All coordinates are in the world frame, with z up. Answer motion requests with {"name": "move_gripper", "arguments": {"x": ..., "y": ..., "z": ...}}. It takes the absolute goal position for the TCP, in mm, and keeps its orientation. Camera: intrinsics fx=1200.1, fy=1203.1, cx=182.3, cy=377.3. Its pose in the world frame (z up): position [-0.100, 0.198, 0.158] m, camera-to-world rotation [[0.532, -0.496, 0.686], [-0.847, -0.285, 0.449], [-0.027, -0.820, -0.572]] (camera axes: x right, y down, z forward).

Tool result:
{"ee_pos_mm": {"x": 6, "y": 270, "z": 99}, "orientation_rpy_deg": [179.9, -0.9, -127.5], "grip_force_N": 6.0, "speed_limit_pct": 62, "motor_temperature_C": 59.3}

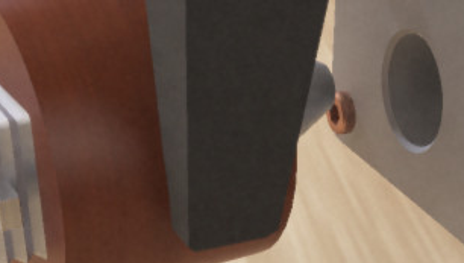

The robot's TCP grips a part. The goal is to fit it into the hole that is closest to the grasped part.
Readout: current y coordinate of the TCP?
270

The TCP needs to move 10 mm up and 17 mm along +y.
{"name": "move_gripper", "arguments": {"x": 6, "y": 287, "z": 109}}

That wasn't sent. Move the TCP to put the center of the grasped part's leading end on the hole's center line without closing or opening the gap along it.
{"name": "move_gripper", "arguments": {"x": 3, "y": 266, "z": 99}}
